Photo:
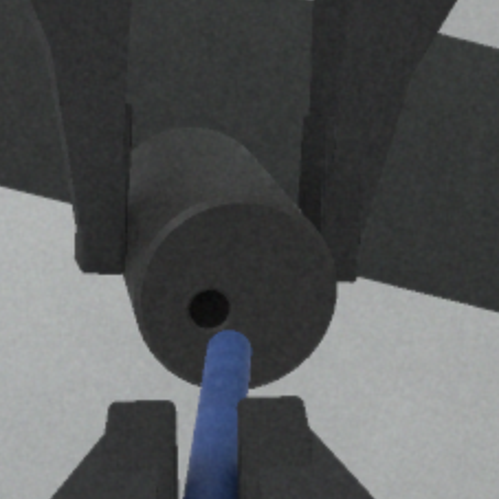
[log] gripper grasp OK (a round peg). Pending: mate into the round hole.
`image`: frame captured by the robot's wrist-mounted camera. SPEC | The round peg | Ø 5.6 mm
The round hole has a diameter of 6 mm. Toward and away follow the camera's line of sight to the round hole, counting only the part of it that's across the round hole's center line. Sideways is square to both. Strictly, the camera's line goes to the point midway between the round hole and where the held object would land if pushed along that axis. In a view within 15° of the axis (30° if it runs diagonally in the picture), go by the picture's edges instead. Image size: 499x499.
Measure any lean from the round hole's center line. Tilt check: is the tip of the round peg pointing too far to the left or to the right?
right
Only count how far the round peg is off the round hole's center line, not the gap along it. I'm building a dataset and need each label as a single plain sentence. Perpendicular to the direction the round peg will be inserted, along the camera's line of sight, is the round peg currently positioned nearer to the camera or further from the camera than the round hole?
It is positioned nearer to the camera.
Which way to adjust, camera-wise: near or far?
Far.
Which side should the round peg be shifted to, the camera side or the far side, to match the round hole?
The far side, 3.7 mm.
